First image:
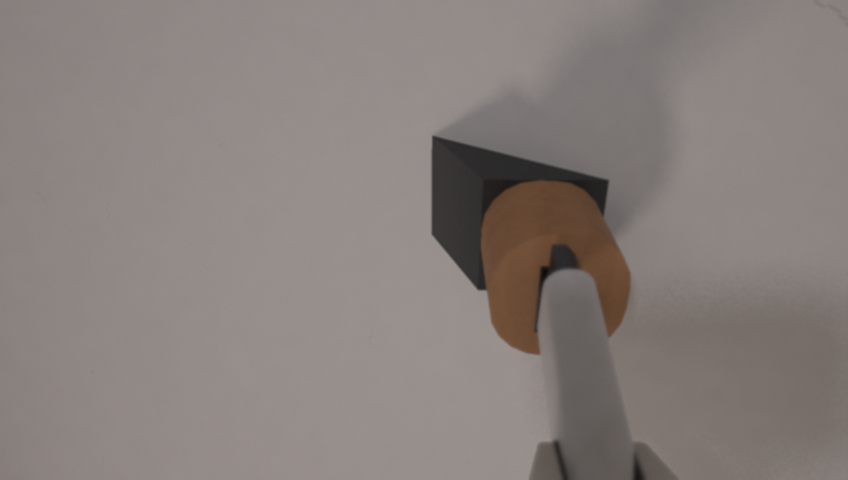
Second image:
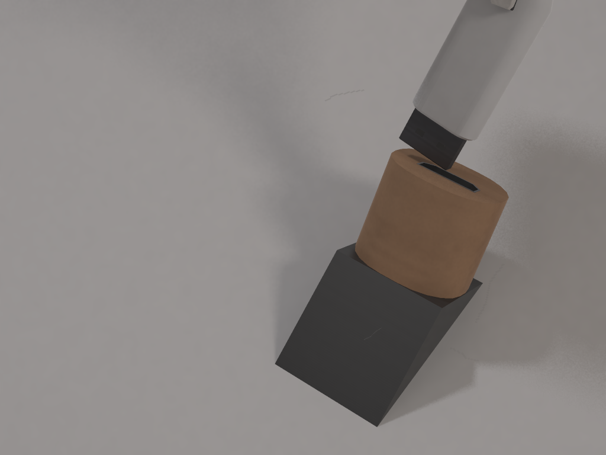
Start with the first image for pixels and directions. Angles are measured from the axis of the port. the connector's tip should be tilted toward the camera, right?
no

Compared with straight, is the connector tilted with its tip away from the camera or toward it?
It's tilted with its tip toward the camera.

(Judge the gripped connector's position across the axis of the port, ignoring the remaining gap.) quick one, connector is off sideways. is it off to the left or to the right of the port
to the right

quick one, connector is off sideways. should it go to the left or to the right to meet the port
to the left

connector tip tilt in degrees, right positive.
5

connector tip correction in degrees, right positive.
-5

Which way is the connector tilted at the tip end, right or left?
Right

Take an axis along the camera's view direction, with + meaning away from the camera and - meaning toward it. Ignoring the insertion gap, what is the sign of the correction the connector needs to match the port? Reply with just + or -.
+
